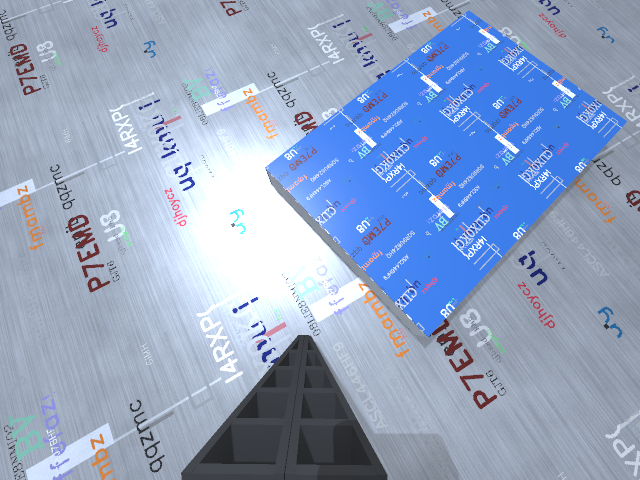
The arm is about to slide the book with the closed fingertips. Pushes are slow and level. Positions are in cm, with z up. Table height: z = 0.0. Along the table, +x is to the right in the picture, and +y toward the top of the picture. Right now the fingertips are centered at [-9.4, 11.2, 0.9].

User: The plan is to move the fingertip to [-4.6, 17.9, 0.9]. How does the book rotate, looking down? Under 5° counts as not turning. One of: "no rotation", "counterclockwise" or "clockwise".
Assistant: no rotation

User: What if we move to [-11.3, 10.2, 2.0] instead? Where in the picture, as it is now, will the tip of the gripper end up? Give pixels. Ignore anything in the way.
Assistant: [269, 370]

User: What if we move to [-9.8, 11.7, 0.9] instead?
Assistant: [299, 340]
